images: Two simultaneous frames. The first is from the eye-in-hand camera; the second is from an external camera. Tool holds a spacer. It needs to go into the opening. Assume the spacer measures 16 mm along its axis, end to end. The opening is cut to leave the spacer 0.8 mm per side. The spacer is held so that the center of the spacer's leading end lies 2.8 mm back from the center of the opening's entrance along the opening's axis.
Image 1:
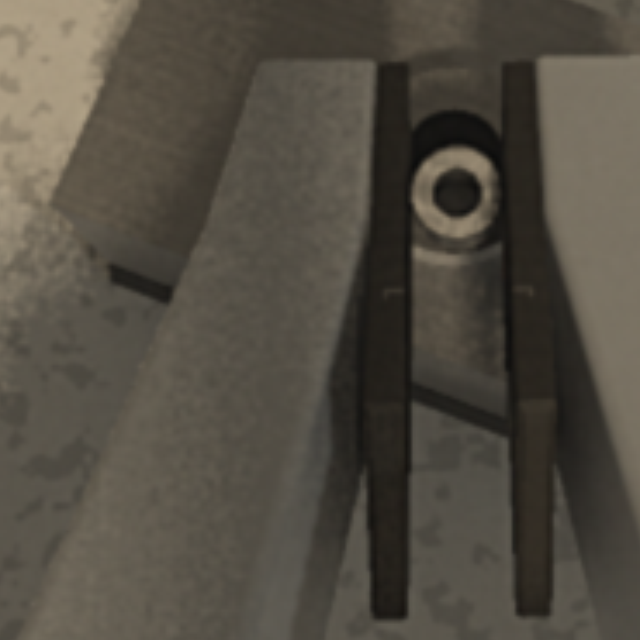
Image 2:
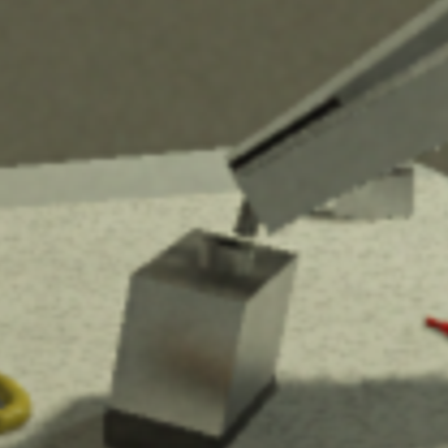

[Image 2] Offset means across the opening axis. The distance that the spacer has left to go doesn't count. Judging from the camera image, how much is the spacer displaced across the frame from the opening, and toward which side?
4 mm toward the right

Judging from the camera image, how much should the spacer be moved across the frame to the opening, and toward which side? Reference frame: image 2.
4 mm toward the left
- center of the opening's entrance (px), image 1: [454, 159]
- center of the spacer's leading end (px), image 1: [457, 206]
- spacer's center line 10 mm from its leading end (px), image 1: [457, 198]
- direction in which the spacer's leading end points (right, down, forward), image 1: [-0.02, 0.20, 0.98]
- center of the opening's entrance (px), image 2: [227, 242]
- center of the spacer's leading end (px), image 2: [244, 234]
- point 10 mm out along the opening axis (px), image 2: [234, 207]
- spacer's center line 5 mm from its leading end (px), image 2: [249, 217]
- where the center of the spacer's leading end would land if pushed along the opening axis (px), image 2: [242, 244]
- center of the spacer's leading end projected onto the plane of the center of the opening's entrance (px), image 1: [456, 212]
